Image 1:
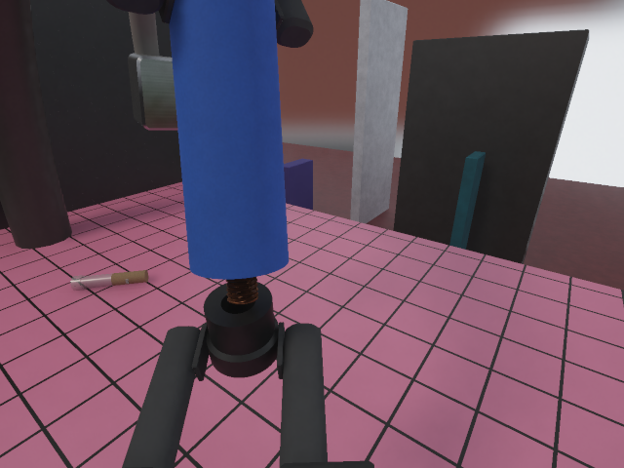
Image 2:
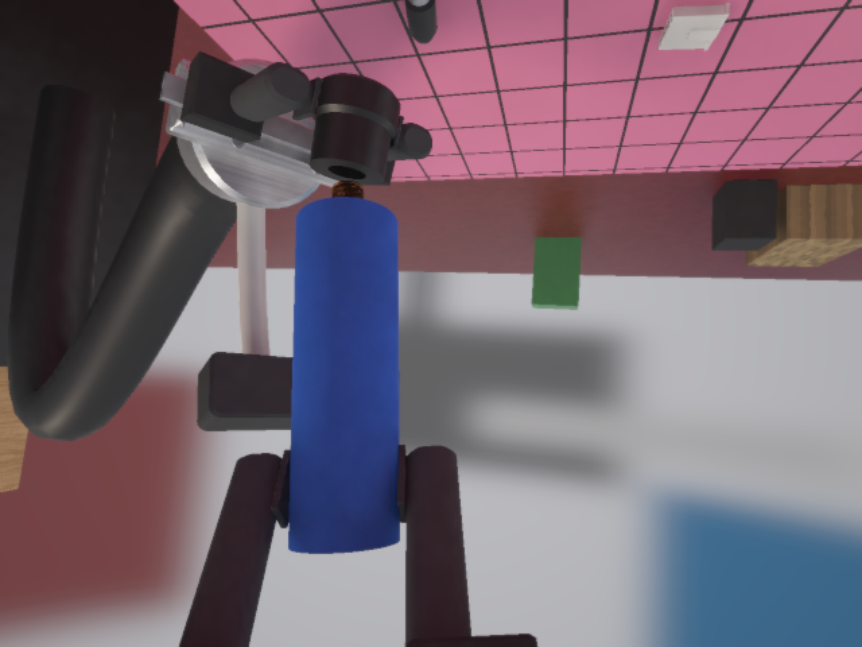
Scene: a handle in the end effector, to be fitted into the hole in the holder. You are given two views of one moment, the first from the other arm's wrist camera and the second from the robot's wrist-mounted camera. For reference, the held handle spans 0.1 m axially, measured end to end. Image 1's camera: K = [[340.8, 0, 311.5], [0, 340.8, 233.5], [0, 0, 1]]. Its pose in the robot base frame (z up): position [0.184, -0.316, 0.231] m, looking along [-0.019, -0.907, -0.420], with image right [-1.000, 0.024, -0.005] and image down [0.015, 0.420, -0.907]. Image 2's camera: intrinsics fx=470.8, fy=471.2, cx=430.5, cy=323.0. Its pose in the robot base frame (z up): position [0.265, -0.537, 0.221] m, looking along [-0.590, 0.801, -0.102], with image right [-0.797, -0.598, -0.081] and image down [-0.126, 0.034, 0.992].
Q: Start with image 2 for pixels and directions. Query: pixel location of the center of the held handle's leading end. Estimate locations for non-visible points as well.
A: (348, 188)
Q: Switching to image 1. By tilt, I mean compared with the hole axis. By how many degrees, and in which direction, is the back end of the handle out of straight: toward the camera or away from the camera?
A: 19°, away from the camera
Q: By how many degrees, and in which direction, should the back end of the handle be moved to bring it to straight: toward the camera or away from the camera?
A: 19°, toward the camera
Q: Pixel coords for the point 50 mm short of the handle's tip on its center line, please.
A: (231, 136)
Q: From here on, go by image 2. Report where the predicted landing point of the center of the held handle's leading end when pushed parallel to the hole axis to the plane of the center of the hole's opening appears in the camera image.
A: (350, 176)
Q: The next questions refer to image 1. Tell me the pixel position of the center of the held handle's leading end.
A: (243, 298)
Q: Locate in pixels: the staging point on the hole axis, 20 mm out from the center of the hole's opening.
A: (230, 251)
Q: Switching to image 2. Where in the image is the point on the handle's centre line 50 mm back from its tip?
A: (346, 346)
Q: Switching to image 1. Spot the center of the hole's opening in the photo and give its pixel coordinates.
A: (238, 301)
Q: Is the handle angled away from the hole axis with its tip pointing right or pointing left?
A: Left
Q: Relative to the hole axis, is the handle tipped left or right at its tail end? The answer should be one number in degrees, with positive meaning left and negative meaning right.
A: -4
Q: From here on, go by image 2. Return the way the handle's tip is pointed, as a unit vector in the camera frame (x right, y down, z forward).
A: [-0.04, -0.96, 0.28]
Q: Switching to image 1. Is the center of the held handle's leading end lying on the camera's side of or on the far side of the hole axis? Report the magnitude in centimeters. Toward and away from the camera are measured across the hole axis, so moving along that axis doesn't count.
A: Camera's side, 0.34 cm
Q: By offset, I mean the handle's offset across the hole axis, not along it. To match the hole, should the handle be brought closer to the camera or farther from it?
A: Farther
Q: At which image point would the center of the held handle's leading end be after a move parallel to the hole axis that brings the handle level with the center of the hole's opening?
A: (244, 307)
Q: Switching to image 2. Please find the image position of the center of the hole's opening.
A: (347, 172)
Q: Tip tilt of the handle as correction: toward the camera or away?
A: As correction, the tip should be tilted 18° toward the camera.
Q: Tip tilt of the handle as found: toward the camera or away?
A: As found, the tip is tilted 18° away from the camera.
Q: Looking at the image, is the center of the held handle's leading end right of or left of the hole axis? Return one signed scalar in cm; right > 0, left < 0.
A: 0.10
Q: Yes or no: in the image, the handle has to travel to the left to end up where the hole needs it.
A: Yes
